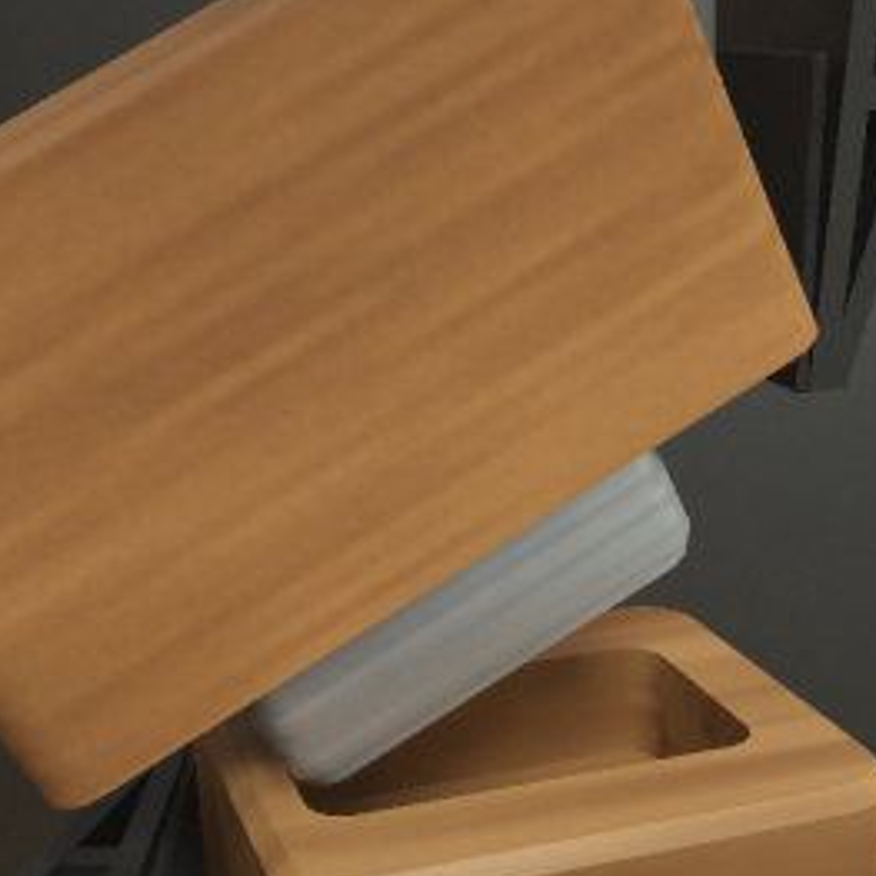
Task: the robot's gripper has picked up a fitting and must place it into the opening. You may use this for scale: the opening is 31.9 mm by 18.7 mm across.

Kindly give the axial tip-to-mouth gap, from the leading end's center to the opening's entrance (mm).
6.8 mm
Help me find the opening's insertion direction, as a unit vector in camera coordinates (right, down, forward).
[0.02, 0.93, 0.37]
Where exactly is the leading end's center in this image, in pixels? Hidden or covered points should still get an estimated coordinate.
(466, 625)
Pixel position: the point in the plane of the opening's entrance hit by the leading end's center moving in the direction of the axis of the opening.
(467, 713)
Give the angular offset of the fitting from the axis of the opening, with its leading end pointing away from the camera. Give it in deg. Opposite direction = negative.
9.3
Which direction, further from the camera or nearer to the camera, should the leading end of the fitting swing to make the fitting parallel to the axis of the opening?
nearer
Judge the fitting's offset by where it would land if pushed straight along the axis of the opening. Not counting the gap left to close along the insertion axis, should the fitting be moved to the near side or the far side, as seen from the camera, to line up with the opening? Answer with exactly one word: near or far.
near
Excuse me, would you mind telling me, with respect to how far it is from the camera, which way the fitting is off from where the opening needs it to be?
Too far from the camera
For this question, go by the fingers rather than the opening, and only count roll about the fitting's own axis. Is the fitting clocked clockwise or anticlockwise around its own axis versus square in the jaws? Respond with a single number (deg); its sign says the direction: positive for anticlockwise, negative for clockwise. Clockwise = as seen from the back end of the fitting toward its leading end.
-0.6
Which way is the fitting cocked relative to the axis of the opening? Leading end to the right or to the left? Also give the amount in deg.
right, 24.5°
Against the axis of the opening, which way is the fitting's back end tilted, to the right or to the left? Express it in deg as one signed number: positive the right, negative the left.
-24.5
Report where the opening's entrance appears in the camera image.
(500, 723)
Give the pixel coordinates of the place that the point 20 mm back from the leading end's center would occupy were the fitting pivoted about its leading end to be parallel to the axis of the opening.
(460, 343)
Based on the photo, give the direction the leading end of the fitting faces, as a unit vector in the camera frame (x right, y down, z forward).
[0.43, 0.77, 0.46]
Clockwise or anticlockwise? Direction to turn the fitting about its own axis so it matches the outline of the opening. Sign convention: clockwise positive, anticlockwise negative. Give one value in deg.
-0.1
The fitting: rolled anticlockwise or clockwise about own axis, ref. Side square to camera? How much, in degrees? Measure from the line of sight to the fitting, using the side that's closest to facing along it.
anticlockwise, 6.8°
